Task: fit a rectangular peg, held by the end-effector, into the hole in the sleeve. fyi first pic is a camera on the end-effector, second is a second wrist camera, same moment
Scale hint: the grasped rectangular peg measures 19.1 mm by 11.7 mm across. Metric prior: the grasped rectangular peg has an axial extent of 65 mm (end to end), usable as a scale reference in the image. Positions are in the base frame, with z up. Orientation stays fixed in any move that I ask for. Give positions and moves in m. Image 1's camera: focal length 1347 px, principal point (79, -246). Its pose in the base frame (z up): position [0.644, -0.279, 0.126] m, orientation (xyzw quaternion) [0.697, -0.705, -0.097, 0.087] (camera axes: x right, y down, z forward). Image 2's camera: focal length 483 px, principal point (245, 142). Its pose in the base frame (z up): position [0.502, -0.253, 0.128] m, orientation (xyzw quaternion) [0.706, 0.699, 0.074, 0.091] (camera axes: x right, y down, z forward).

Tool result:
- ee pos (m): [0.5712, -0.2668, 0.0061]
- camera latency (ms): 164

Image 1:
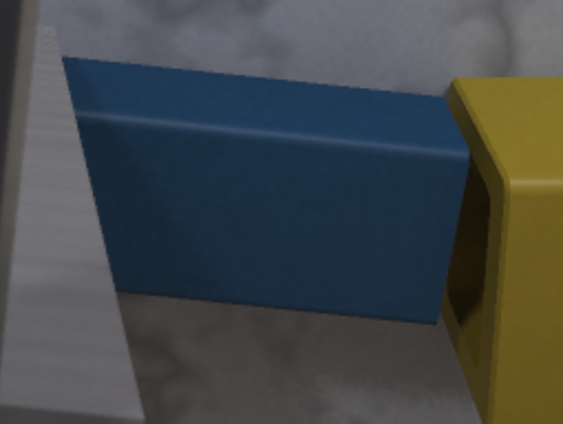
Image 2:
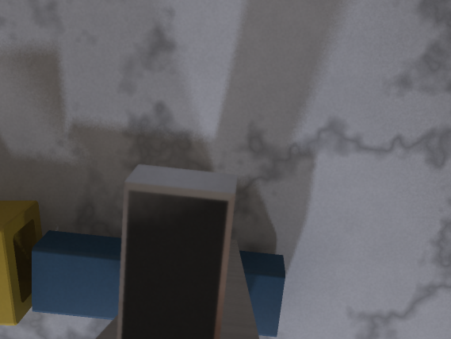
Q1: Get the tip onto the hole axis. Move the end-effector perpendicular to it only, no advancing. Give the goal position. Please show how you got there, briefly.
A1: Now at [0.5712, -0.2668, 0.0061]
Move by [-0.0036, 0.0000, 0.0012]
x: 0.5712 - 0.0036 = 0.5676
y: -0.2668 + 0.0000 = -0.2668
z: 0.0061 + 0.0012 = 0.0073
Answer: [0.5676, -0.2668, 0.0073]
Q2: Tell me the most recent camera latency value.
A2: 164 ms
